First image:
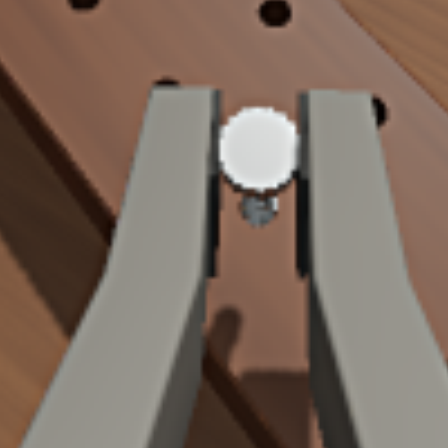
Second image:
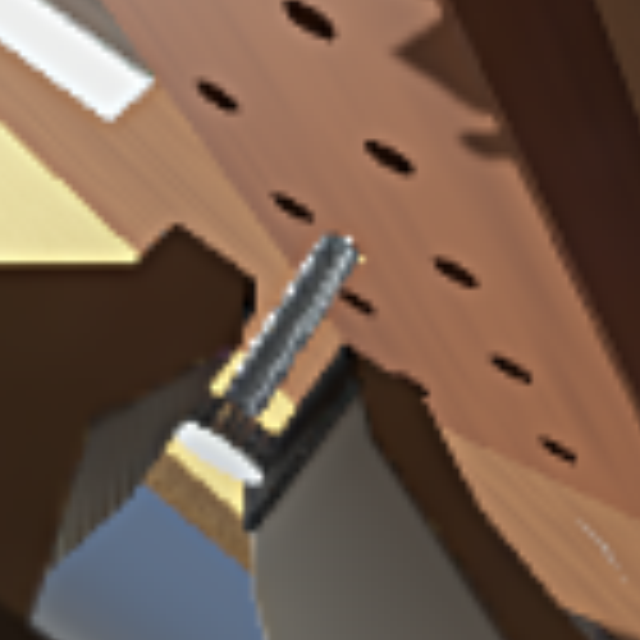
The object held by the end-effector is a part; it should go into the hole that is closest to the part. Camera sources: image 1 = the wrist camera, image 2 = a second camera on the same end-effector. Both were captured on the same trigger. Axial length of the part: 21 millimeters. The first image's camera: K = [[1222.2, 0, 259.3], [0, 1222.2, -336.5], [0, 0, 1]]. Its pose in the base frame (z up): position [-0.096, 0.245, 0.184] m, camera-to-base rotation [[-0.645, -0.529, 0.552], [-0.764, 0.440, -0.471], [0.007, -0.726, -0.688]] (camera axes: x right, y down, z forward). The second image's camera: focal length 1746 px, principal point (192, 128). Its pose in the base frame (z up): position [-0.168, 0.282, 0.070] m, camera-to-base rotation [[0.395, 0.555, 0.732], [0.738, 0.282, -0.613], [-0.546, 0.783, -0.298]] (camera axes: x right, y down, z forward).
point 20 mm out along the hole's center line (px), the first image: (259, 139)
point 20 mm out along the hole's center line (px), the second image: (272, 338)
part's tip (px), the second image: (342, 245)
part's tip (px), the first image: (259, 211)
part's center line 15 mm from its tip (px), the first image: (259, 168)
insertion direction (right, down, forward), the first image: [-0.01, 0.73, 0.69]

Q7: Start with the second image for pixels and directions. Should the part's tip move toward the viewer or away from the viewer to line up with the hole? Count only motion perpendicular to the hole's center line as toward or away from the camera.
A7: away

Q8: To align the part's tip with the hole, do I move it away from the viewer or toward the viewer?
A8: away
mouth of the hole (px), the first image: (258, 206)
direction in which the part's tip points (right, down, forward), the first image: [0.00, 0.67, 0.74]
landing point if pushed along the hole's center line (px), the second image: (406, 145)
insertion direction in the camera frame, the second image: [0.55, -0.78, 0.30]
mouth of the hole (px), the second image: (389, 158)
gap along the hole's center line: 10.9 mm
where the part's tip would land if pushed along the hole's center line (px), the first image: (258, 245)
